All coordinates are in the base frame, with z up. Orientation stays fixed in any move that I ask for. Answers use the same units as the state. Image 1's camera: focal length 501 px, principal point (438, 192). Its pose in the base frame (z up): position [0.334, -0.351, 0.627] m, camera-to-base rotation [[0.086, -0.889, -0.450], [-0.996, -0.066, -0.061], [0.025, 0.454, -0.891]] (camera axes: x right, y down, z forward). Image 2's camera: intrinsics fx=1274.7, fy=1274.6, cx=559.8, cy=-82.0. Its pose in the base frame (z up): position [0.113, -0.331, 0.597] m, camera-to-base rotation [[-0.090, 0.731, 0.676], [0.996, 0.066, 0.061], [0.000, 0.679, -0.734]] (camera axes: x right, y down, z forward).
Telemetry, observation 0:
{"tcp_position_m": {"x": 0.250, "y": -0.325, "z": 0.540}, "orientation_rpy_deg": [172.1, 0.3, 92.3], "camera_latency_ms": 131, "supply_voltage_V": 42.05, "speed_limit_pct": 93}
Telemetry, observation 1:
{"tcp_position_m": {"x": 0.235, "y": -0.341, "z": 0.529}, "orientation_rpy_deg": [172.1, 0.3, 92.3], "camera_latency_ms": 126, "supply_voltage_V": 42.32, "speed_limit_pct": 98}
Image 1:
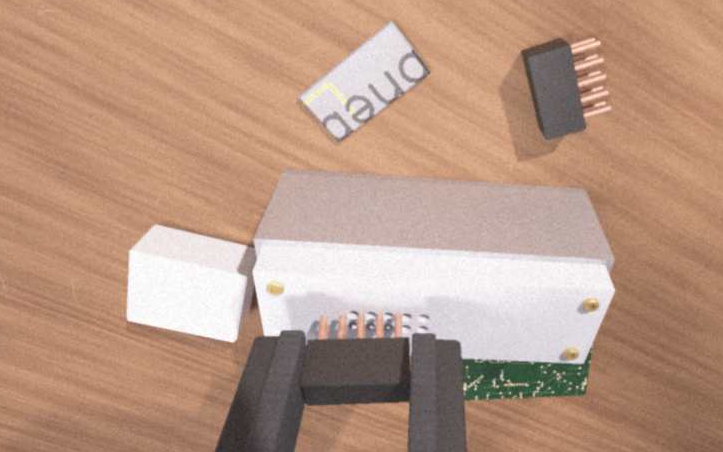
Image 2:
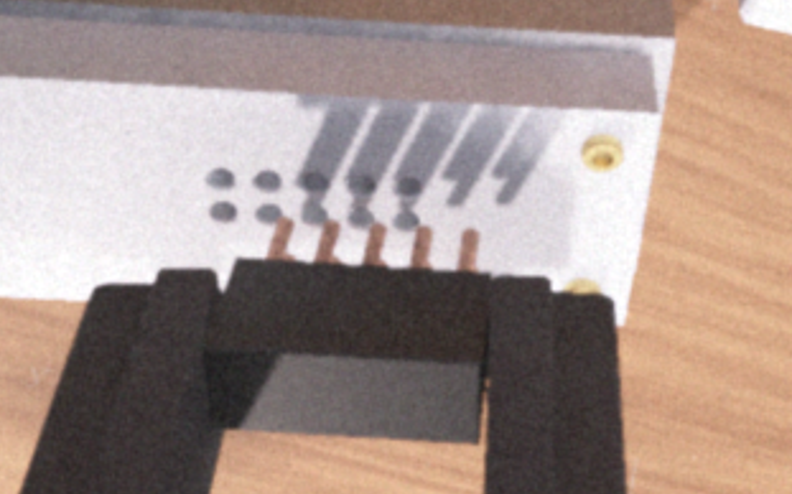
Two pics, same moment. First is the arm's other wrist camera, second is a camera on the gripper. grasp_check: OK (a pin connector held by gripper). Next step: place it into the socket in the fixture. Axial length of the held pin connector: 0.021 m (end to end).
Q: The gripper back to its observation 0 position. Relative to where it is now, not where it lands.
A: {"x": 0.015, "y": 0.016, "z": 0.011}
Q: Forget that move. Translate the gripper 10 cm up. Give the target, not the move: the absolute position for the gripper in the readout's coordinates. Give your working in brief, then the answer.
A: Now at {"x": 0.235, "y": -0.341, "z": 0.529}
Move by {"x": 0.000, "y": 0.000, "z": 0.100}
x: 0.235 + 0.000 = 0.235
y: -0.341 + 0.000 = -0.341
z: 0.529 + 0.100 = 0.629
Answer: {"x": 0.235, "y": -0.341, "z": 0.629}
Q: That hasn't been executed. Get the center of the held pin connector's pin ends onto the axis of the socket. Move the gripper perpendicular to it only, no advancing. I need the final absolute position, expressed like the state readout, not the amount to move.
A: {"x": 0.231, "y": -0.348, "z": 0.528}
